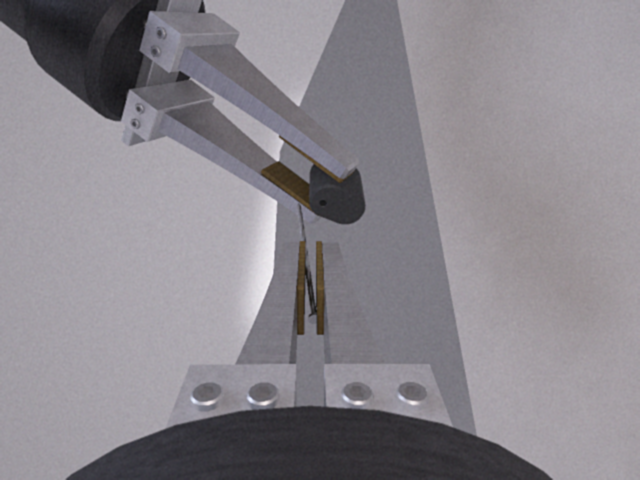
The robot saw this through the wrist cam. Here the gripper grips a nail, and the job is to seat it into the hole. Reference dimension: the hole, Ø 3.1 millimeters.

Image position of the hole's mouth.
[323, 203]

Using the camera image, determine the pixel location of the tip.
[298, 203]

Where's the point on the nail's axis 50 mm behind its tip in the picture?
[309, 285]

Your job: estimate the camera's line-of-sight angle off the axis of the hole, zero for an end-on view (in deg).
34°

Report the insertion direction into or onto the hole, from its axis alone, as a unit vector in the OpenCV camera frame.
[-0.01, -0.62, 0.78]

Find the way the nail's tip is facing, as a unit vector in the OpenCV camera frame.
[-0.11, -0.62, 0.78]

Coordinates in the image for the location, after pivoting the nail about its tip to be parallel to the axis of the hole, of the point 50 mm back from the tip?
[295, 286]

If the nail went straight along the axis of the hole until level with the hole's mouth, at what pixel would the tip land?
[298, 200]

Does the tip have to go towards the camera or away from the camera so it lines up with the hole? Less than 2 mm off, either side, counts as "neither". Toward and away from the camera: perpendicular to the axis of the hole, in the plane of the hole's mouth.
neither

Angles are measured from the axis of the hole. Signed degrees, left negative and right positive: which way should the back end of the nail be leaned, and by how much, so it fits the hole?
-6°

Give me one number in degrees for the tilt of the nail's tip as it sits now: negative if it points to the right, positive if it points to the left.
+6°
